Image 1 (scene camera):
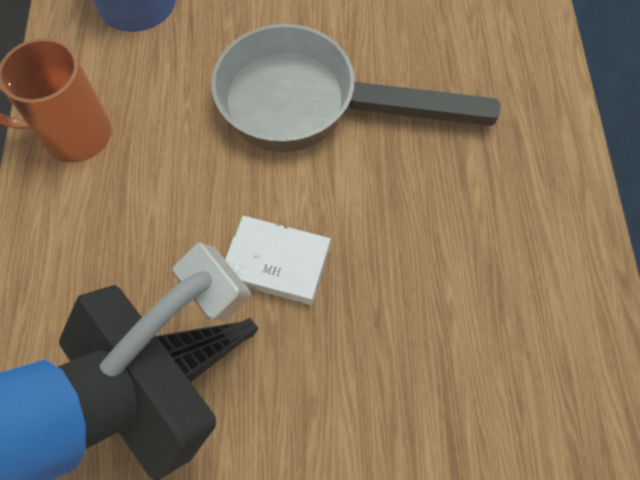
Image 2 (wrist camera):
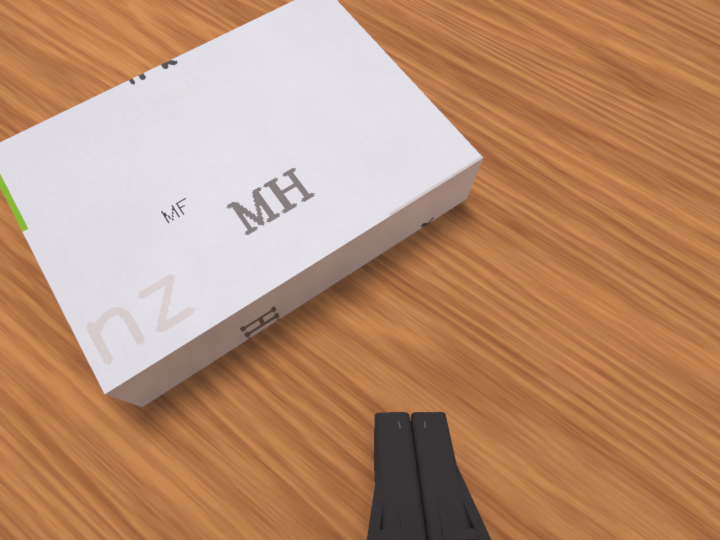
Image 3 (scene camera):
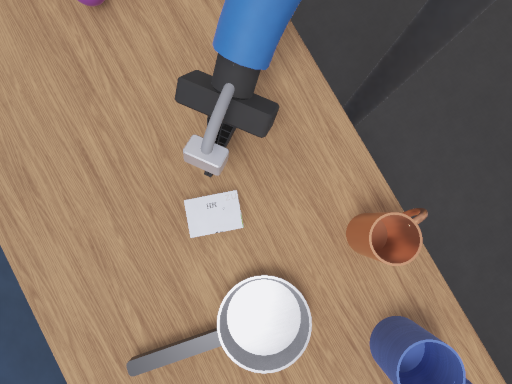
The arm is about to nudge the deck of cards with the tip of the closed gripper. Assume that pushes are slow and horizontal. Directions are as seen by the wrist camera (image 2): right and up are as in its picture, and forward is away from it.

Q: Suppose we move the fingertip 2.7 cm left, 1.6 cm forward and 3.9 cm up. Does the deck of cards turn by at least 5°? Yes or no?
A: No
